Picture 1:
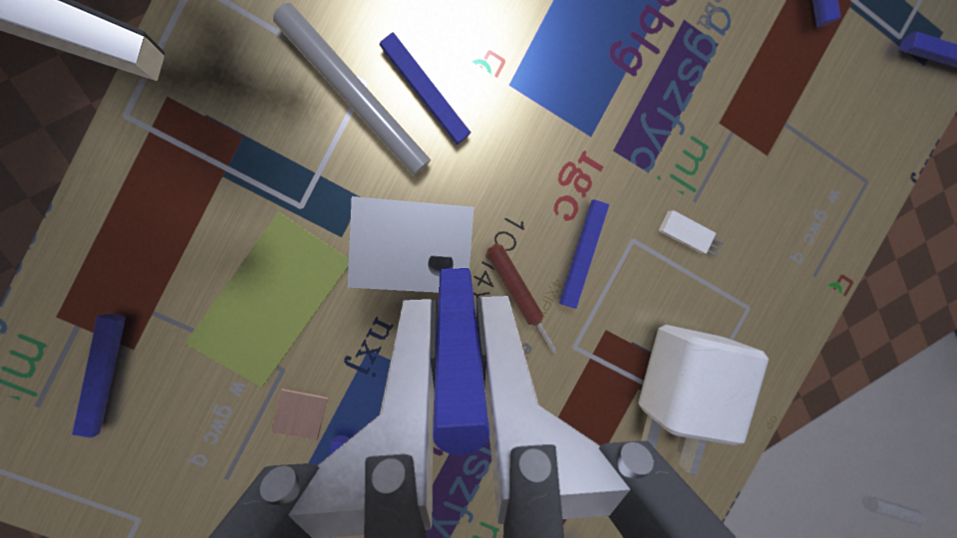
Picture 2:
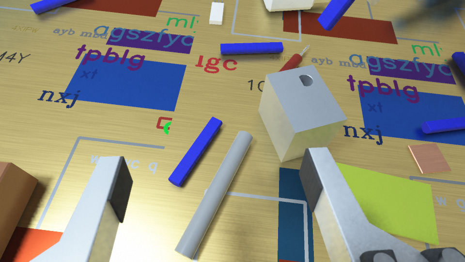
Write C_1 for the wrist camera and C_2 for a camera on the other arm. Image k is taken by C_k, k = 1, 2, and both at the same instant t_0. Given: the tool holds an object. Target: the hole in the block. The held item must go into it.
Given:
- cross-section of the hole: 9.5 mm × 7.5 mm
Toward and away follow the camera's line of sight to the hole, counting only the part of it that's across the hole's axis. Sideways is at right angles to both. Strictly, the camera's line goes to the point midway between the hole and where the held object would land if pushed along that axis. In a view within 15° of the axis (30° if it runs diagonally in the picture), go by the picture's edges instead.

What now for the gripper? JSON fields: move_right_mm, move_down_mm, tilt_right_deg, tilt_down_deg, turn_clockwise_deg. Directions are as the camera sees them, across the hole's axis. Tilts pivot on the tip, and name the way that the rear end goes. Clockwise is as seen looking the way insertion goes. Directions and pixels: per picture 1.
{"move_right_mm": -2.9, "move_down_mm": 0.0, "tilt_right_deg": 3, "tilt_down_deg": -21, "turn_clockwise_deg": 7}
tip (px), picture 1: (455, 276)
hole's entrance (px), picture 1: (440, 264)
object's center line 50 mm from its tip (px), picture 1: (460, 418)
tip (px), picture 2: (323, 25)
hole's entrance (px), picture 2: (305, 80)
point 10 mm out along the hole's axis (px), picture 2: (310, 68)
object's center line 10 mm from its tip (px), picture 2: (337, 8)
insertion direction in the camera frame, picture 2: [-0.05, 0.51, 0.86]
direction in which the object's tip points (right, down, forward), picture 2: [-0.39, 0.55, 0.74]
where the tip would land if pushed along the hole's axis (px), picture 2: (303, 76)
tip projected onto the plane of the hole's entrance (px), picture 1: (448, 264)
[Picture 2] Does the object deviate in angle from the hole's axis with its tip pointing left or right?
left
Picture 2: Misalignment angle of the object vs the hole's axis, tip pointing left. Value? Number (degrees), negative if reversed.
16
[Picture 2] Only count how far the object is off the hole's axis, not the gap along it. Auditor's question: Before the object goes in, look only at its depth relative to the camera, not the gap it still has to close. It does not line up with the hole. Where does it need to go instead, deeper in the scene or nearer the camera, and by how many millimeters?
Nearer the camera, 2.0 mm
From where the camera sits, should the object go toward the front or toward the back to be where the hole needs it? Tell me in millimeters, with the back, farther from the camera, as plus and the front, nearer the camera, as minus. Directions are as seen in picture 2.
-2.0 mm
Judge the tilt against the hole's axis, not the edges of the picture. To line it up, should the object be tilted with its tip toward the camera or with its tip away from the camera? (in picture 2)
Tilt it 13° with its tip away from the camera.
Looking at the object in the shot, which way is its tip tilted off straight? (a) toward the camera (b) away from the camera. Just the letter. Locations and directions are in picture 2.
a
